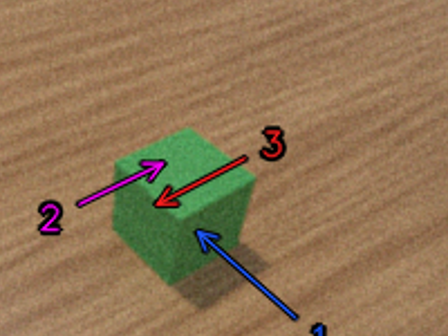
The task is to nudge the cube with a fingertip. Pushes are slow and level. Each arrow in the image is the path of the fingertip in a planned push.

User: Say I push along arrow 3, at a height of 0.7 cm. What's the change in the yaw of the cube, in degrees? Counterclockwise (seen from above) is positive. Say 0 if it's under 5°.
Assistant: 33
